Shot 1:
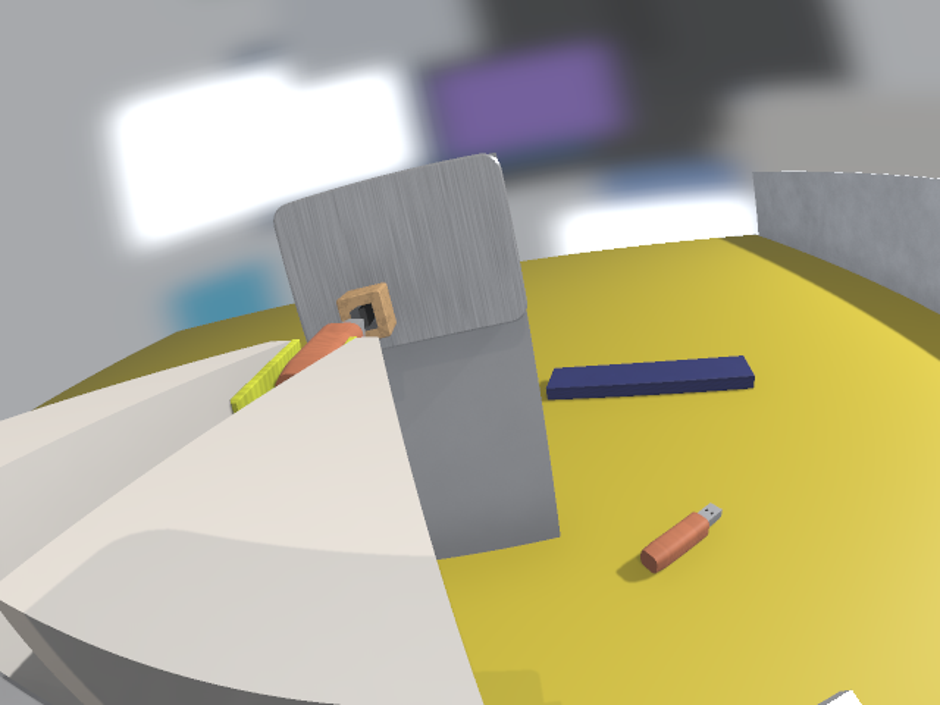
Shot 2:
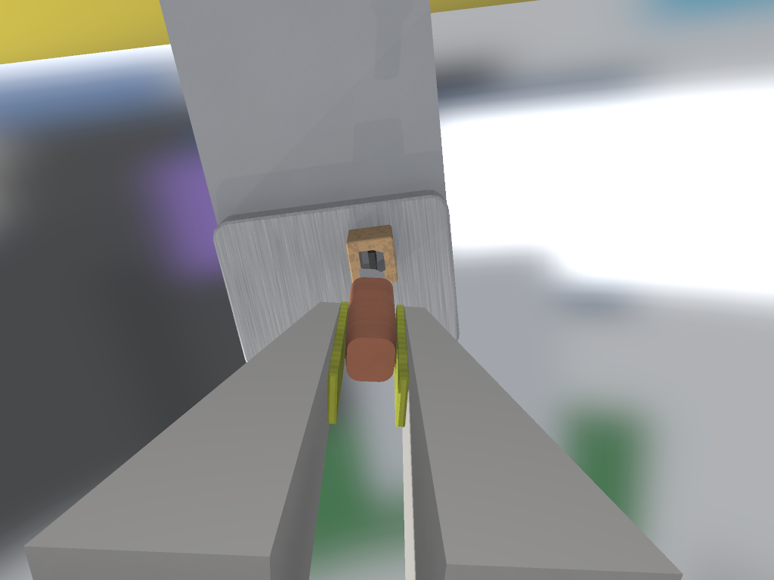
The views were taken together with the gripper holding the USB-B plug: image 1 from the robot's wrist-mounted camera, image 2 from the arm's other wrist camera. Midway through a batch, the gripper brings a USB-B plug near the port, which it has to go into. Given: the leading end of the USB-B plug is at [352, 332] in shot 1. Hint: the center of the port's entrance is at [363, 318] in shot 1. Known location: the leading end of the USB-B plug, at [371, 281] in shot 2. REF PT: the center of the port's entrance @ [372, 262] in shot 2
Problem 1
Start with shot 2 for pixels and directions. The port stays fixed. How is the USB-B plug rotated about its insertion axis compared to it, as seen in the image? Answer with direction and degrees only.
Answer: clockwise 11 degrees

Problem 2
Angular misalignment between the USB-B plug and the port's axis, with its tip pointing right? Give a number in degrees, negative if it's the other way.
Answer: 0
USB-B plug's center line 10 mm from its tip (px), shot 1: [344, 342]
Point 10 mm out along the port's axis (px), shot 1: [356, 326]
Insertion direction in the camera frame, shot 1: [-0.04, -0.33, 0.94]
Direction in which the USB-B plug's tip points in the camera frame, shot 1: [-0.04, -0.33, 0.94]
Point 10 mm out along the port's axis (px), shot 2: [372, 273]
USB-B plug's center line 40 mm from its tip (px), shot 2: [370, 345]
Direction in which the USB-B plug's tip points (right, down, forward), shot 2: [-0.02, -0.39, 0.92]
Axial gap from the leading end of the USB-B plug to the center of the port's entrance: 16.0 mm
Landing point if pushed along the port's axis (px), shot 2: [372, 262]
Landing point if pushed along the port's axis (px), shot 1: [363, 318]
